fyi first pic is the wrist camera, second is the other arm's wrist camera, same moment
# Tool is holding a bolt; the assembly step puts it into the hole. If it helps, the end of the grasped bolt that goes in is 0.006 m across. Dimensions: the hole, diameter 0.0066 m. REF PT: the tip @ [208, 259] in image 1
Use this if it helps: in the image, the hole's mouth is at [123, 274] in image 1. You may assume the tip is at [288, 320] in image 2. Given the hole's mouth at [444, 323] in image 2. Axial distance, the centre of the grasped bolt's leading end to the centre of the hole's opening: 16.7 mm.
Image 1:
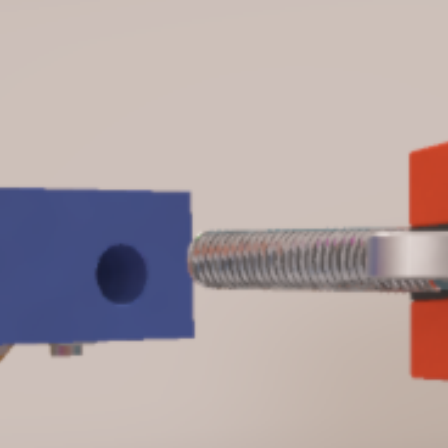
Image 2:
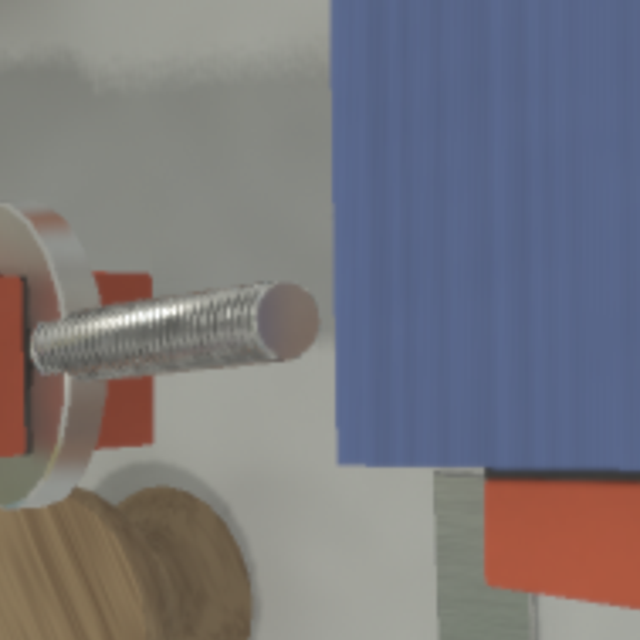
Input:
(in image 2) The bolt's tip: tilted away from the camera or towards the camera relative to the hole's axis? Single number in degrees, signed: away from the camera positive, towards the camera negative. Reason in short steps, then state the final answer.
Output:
Tip at [288, 320]
30 mm back along its center line: [85, 345]
If it were straight, that would be at [75, 333]
The difference has a component of 9.0 px away from the camera
At about 10.79 px/mm, that's 9.0 / 10.79 = 0.8 mm
Its tail end leans asin(0.8 / 30) = 2° that way, so its tip points towards the camera
=> -2

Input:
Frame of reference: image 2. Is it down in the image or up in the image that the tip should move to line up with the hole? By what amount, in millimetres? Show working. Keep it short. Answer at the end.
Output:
Tip at [288, 320], hole at [444, 323]
Gap along the axis ≈ 16.7 mm
Pushed straight in, it lands at [431, 311]
Its miss has a component of 13.0 px up in the image
Scale that way ≈ 14.98 px/mm
Offset = 13.0 / 14.98 = 0.9 mm
=> Down, 0.9 mm

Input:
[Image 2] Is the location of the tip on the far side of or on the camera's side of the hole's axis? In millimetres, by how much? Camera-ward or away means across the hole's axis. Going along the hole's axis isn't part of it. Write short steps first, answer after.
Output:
Image 2: tip at [288, 320], hole at [444, 323]
Image 1: tip at [208, 259], hole at [123, 274]
Let g be the gap along the axis, d the offset away from image 2's camera, and s the offset downward in image 2
s ≈ -0.9 mm
In image 2 it looks 11.1 mm out along the axis: 0.62 g - 0.79 d = 11.1
In image 1 it looks -1.1 mm across the axis (down is positive): 1.0 d + 0.08 s = -1.1
Solving: g = 16.6 mm, d = -1.0 mm
=> Camera's side, 1.0 mm

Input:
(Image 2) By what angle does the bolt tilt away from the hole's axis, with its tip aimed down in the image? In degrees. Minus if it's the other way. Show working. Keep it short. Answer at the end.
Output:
Tip at [288, 320]
30 mm back along its center line: [85, 345]
If it were straight, that would be at [75, 333]
The difference has a component of 12.9 px down in the image
At about 12.43 px/mm, that's 12.9 / 12.43 = 1.0 mm
Its tail end leans asin(1.0 / 30) = 2° that way, so its tip points up in the image
=> -2
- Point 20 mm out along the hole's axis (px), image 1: [234, 269]
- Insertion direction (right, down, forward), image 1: [-0.62, -0.02, 0.78]
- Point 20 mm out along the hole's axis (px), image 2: [274, 332]
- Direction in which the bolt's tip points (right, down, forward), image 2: [0.57, -0.06, -0.82]
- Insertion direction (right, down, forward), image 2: [0.60, -0.03, -0.80]
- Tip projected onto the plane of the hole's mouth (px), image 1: [116, 264]
